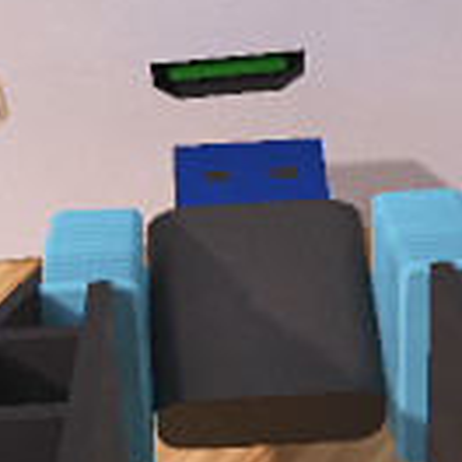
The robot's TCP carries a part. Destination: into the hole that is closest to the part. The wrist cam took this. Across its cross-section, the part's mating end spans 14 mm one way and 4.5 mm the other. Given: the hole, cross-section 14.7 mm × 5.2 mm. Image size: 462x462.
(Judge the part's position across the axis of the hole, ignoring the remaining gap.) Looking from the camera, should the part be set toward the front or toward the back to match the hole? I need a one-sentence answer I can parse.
It should be set toward the front.

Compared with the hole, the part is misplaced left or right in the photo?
Right

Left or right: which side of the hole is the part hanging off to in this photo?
right
